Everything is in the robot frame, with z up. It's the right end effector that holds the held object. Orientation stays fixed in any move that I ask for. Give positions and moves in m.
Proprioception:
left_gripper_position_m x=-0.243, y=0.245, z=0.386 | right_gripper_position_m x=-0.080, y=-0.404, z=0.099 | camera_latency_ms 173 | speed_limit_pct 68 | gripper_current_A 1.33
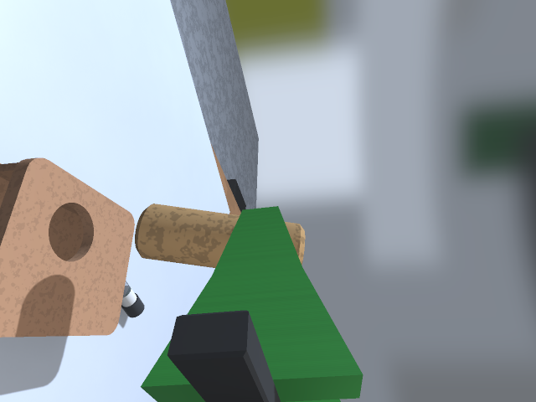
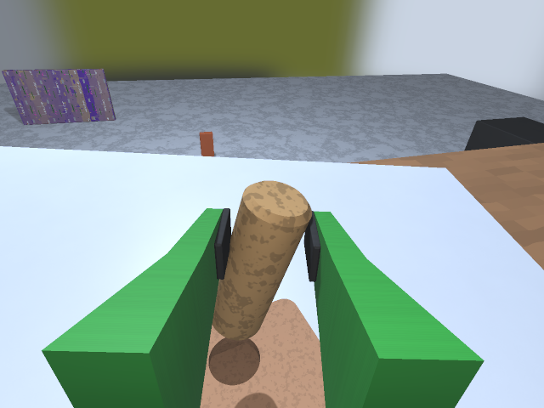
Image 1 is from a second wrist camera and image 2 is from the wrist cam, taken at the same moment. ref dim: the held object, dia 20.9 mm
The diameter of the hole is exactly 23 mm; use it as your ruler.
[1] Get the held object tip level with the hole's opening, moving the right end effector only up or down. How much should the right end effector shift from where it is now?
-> x=0.000, y=0.000, z=-0.029
